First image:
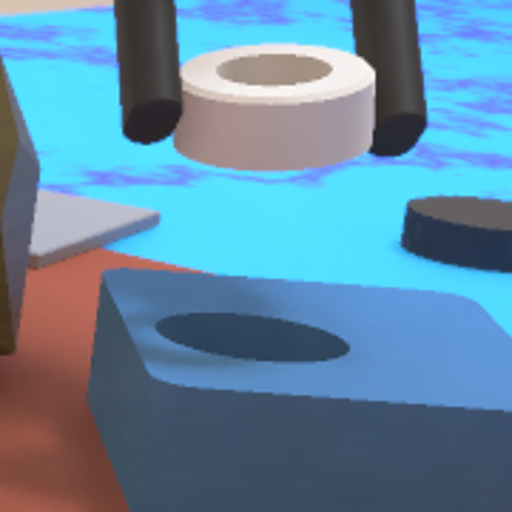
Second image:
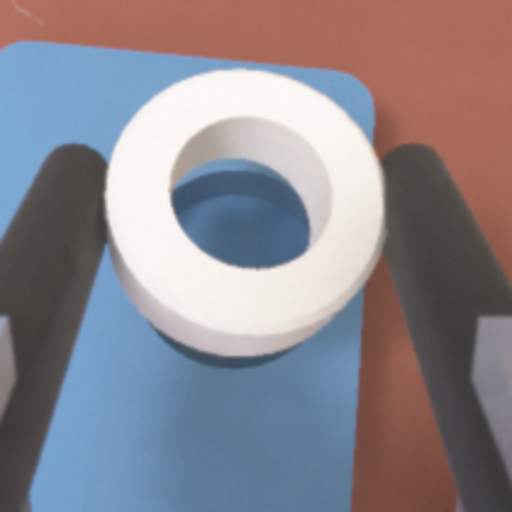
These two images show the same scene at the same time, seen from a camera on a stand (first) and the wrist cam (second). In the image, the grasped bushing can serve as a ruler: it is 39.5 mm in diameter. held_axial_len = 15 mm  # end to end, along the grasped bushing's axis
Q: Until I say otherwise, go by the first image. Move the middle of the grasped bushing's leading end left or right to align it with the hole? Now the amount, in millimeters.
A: 2 mm right
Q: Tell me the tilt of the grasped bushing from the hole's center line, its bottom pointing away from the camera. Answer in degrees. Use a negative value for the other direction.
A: 8
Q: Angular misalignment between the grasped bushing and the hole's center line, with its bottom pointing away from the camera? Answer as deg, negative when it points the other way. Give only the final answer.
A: 8
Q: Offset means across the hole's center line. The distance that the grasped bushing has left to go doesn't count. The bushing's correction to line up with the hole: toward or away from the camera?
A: Toward
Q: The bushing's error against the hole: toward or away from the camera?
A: Away
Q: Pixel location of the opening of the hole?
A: (252, 336)
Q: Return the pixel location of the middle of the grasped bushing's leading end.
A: (272, 141)
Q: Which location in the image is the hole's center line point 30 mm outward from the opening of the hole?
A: (272, 191)
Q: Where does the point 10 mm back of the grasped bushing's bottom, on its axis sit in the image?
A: (273, 92)
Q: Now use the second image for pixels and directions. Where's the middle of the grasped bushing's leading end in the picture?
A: (237, 226)
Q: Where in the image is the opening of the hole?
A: (233, 265)
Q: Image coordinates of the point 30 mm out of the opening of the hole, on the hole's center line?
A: (232, 228)
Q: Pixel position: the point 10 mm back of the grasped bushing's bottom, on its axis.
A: (246, 202)
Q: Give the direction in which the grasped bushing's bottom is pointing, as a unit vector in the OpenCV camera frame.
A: [-0.14, 0.43, 0.89]
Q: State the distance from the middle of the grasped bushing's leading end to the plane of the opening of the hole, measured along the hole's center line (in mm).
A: 40
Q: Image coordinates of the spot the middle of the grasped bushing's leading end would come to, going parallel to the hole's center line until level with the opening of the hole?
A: (238, 276)
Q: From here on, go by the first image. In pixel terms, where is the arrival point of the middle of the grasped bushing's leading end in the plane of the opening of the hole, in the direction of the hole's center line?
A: (244, 334)
